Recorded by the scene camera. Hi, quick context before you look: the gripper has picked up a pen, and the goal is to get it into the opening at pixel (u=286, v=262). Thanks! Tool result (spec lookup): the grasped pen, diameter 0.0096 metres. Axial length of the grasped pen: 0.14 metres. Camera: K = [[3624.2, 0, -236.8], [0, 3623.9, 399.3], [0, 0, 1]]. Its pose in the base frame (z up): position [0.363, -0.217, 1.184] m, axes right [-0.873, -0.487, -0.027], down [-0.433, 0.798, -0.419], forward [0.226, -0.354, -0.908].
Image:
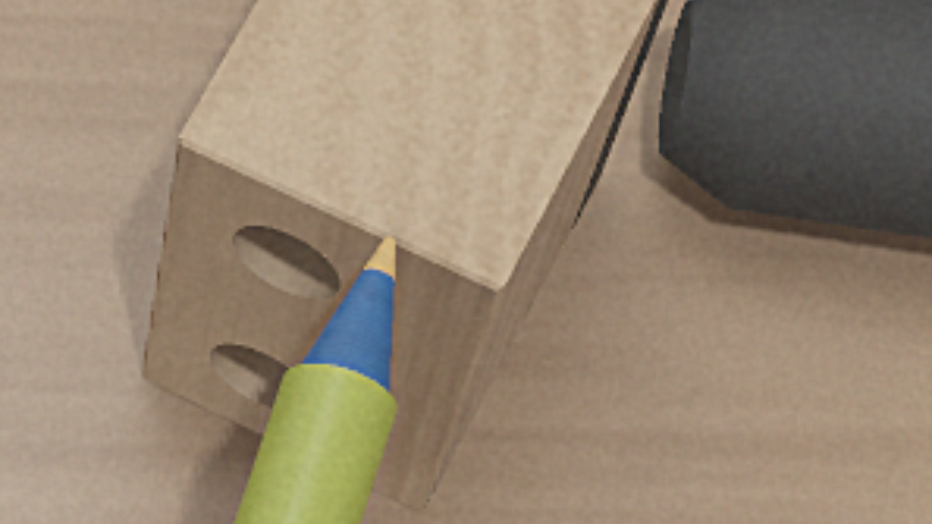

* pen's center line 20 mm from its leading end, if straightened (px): (285, 433)
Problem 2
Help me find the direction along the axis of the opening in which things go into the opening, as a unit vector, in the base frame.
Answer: [0.00, -1.00, 0.00]
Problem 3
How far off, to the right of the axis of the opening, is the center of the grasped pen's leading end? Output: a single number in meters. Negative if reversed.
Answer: 0.0068
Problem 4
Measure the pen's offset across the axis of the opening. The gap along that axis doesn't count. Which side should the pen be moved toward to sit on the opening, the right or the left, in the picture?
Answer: left
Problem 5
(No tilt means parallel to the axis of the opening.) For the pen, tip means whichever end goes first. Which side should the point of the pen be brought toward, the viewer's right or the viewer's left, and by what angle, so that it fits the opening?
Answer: The viewer's right, 9°
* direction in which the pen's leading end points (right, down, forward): [0.34, -0.85, 0.39]
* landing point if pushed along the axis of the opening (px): (391, 238)
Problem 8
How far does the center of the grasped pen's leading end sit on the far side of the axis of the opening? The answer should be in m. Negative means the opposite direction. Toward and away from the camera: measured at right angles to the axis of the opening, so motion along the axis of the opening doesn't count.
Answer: -0.0131
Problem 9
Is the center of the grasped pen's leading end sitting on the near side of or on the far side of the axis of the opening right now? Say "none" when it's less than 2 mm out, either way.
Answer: near side
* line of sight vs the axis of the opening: 63 degrees
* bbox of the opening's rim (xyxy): [232, 225, 340, 298]
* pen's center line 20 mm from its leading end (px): (322, 447)
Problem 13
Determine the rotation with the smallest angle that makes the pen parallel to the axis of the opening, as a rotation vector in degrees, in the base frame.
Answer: [0, 0, -9]
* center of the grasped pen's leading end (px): (390, 240)
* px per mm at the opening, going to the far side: 5.2
